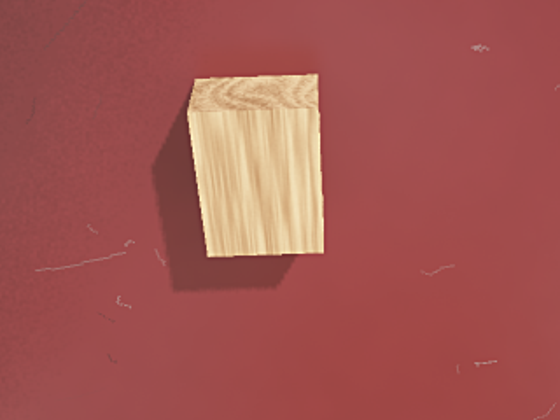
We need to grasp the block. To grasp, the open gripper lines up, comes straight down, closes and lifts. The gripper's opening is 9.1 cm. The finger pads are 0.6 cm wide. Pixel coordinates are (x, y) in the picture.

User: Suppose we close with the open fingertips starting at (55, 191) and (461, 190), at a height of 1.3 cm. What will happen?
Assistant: It's held firmly, and lifts cleanly.
